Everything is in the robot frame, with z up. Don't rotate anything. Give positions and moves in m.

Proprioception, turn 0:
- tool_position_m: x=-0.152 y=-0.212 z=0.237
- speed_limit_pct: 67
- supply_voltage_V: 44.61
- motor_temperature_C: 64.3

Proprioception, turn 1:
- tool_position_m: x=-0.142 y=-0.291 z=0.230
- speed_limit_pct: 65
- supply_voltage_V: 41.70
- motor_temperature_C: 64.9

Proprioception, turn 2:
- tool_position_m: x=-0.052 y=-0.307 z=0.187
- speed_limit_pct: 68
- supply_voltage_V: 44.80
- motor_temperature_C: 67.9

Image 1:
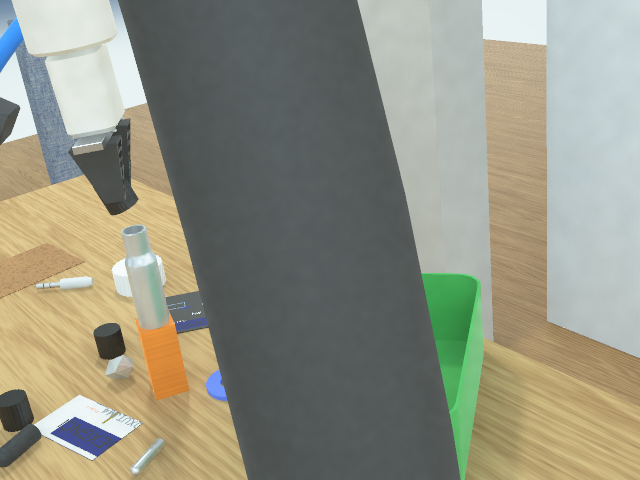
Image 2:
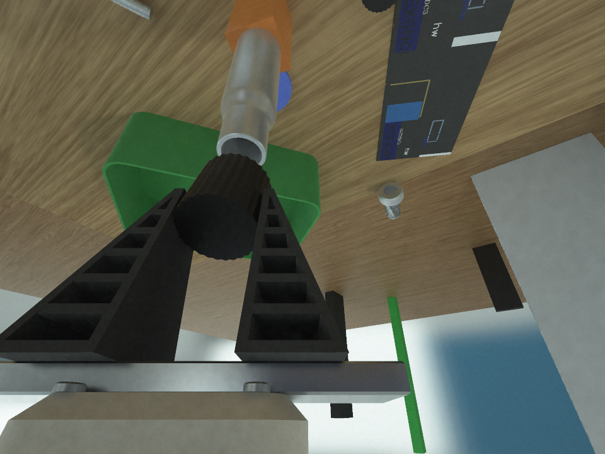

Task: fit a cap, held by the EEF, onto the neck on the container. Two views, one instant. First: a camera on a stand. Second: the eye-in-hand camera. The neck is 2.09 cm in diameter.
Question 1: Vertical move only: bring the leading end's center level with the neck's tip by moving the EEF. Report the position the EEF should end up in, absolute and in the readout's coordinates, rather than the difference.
x=-0.052 y=-0.307 z=0.166

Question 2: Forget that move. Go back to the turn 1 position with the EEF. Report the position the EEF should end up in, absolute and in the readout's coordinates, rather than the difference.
x=-0.142 y=-0.291 z=0.230
